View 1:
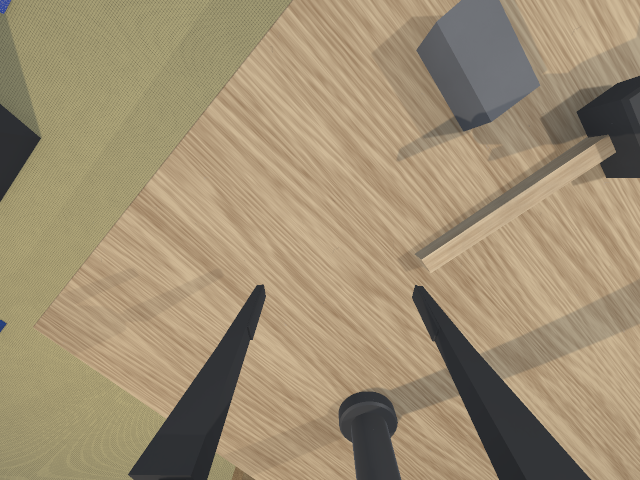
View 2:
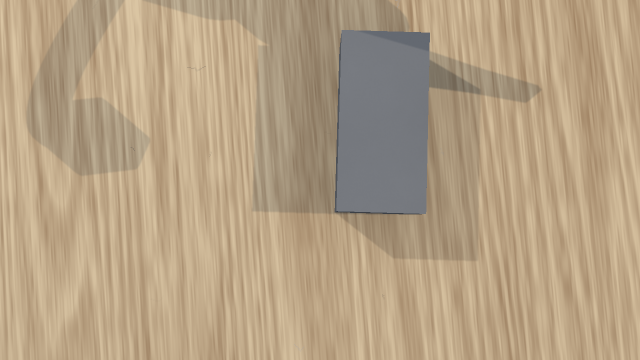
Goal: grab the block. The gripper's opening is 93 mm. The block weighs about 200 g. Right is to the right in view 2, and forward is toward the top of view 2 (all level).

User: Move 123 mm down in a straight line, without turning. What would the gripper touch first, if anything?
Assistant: Nothing
